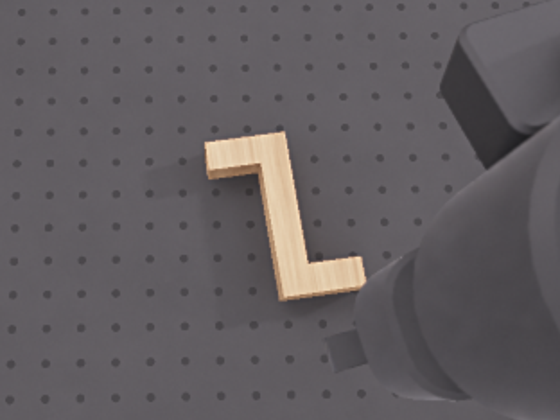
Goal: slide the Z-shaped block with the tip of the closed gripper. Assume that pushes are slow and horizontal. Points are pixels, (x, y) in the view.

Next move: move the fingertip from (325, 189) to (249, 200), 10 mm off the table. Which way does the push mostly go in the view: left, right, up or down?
left

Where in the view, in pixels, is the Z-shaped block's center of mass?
(282, 216)

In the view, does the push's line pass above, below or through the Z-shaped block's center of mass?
Above it

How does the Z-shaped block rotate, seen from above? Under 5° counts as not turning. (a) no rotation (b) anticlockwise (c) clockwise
b
